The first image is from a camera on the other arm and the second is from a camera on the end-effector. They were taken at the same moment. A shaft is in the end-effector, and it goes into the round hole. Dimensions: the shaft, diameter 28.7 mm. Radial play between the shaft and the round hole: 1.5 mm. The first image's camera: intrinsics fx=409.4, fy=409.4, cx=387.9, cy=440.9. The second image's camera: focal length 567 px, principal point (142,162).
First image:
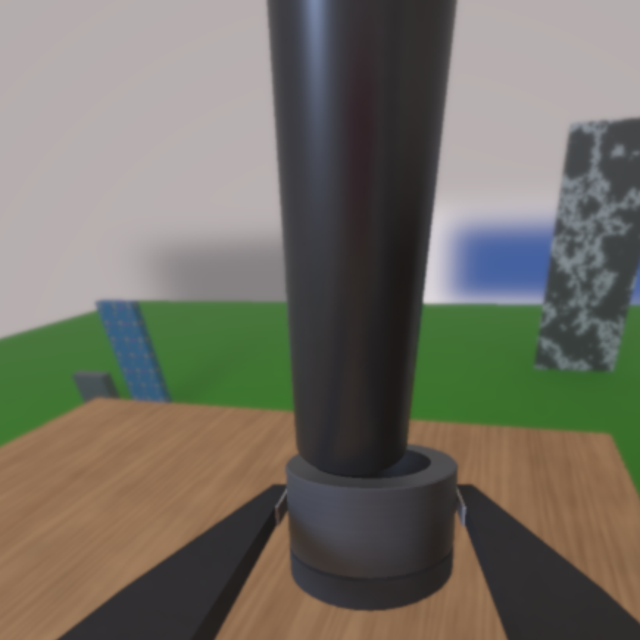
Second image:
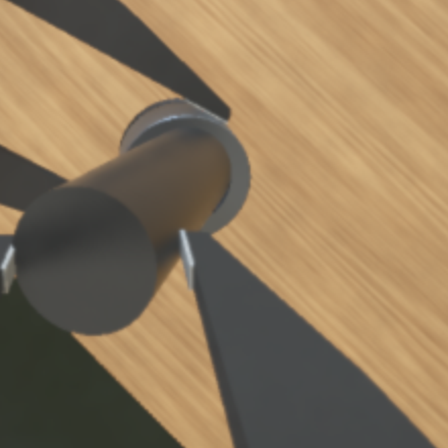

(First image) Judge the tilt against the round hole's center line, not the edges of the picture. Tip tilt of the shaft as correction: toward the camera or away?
As correction, the tip should be tilted 20° toward the camera.
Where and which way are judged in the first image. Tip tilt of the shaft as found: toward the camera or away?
As found, the tip is tilted 20° away from the camera.
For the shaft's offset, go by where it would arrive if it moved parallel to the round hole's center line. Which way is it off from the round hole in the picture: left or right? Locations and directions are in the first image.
Left
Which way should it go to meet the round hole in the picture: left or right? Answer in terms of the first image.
Right
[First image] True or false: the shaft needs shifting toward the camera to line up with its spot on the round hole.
False
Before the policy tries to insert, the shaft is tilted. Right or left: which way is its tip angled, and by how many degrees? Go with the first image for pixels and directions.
Left, 2 degrees
